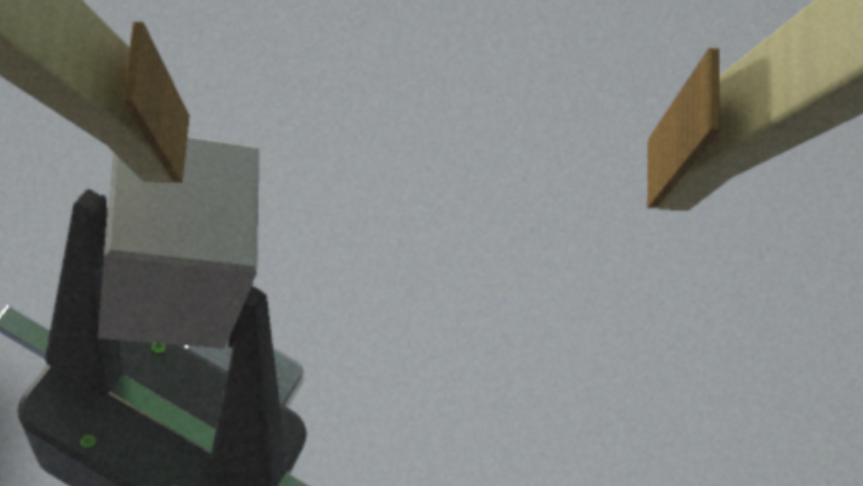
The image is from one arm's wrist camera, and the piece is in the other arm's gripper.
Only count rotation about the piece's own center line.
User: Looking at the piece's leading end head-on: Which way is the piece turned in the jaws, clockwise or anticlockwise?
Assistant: Anticlockwise
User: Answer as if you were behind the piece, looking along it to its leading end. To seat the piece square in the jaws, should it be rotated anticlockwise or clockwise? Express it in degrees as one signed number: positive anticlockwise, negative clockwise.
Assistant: 31
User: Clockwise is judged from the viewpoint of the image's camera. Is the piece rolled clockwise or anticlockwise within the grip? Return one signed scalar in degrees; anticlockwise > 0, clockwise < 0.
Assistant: 31
